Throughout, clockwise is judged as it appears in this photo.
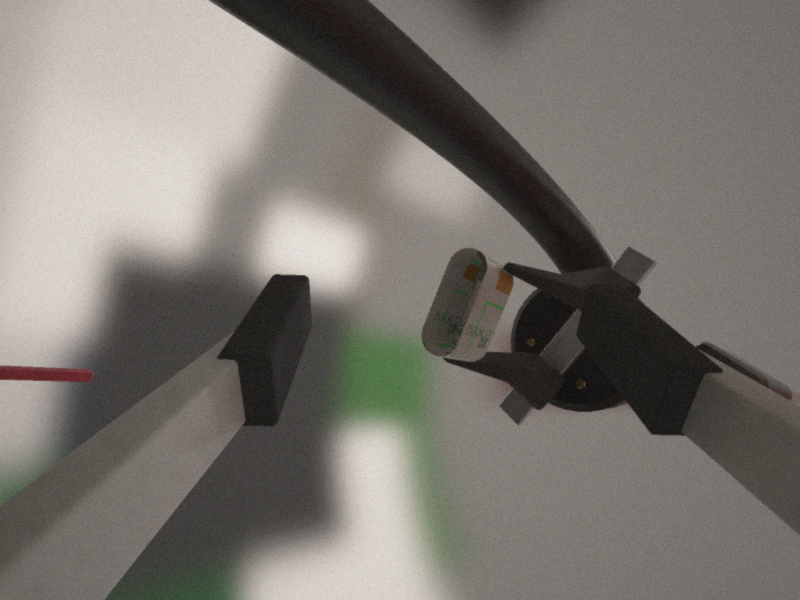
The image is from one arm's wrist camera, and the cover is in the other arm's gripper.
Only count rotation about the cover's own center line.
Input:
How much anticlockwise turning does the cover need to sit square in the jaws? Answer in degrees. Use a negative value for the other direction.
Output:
-17

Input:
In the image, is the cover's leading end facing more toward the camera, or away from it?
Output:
toward

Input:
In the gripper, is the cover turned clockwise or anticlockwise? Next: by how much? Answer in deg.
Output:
anticlockwise, 17 deg
